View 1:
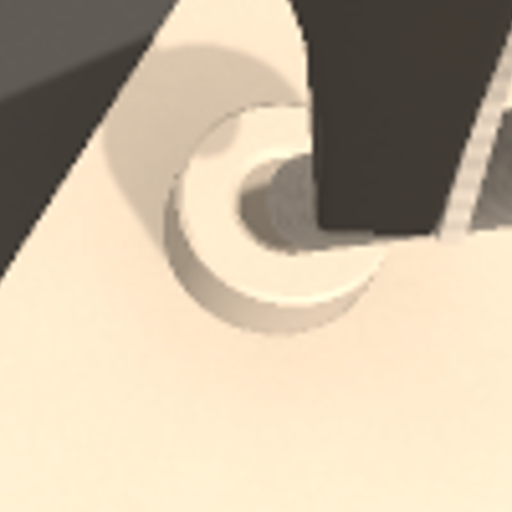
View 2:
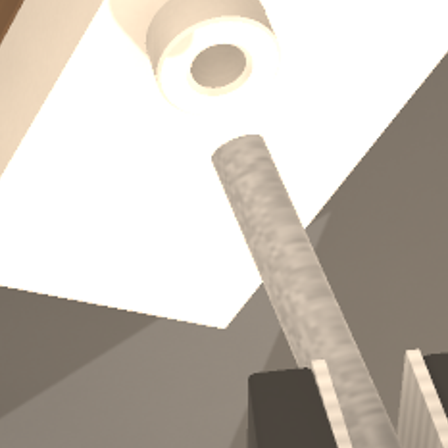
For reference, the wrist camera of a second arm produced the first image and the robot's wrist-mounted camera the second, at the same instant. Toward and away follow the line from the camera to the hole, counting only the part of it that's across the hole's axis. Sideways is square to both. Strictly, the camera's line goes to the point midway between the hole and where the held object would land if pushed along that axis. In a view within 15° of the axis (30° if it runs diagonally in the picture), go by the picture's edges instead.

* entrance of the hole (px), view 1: [287, 200]
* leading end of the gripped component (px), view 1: [314, 201]
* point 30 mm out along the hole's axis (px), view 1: [389, 0]
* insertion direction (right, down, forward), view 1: [0.06, 0.38, 0.92]
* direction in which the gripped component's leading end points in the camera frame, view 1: [-0.07, 0.07, 0.99]
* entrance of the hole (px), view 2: [219, 69]
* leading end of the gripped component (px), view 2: [237, 150]
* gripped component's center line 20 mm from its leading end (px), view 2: [311, 319]
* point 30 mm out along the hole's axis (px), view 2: [294, 278]
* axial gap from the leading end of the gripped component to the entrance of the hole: 9 mm
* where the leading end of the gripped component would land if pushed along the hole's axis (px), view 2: [218, 94]
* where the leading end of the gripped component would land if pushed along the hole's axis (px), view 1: [287, 252]
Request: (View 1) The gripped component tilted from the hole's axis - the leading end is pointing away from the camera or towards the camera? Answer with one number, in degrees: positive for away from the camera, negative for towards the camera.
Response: +12
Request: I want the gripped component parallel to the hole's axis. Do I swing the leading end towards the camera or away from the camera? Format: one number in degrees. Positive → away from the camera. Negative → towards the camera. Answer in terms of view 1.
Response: -12
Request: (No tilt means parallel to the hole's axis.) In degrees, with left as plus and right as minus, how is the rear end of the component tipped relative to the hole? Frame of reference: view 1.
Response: -15°
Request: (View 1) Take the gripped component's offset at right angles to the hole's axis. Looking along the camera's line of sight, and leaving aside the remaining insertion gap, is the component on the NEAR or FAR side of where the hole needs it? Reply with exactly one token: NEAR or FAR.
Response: NEAR
